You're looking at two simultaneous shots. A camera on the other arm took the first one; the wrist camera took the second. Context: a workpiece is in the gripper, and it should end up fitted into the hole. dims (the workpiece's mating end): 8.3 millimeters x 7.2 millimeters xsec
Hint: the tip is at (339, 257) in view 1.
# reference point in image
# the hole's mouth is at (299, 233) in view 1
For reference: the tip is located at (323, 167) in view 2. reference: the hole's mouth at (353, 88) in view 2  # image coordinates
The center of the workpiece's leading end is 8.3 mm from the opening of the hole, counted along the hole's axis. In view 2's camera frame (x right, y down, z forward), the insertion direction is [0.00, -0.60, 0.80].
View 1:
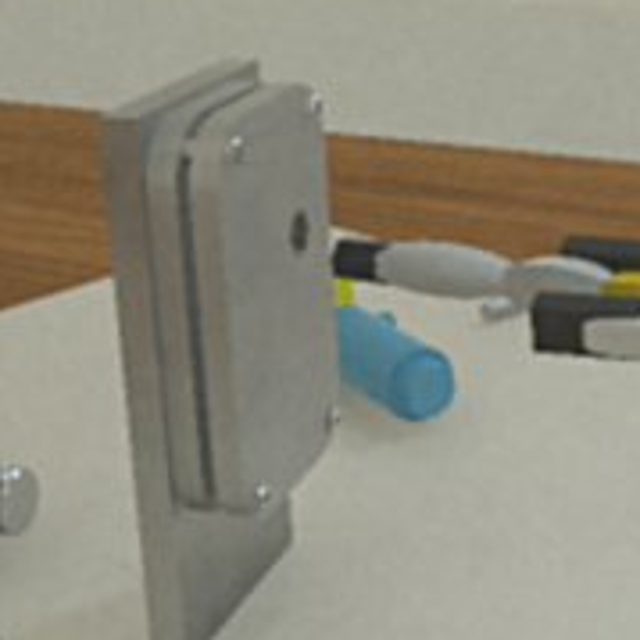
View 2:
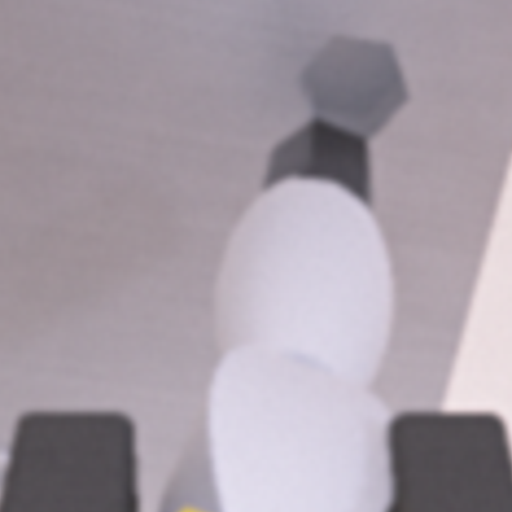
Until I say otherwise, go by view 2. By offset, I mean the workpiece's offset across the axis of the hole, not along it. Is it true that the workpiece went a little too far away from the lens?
Yes
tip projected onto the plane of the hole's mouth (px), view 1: (296, 254)

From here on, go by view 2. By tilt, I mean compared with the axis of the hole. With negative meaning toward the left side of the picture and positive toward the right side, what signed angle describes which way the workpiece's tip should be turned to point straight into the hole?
-5.1°

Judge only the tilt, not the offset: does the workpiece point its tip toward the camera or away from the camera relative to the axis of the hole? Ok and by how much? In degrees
toward, 0.3°
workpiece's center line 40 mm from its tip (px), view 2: (281, 466)
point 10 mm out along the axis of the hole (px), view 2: (359, 137)

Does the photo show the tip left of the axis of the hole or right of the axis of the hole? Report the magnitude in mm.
left, 2.9 mm

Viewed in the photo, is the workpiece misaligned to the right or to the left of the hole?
Left

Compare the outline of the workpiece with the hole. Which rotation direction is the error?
Clockwise

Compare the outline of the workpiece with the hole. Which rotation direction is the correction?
Counterclockwise
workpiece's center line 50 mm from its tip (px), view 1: (607, 292)
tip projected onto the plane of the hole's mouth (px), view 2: (319, 125)
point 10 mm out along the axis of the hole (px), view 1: (351, 236)

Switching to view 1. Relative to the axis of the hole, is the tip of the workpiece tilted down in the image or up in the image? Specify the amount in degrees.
up, 3.3°

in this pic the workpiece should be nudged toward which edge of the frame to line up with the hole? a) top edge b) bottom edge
a

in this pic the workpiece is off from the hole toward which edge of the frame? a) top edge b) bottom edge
b

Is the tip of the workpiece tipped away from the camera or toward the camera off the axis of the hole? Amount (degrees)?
away, 3.9°
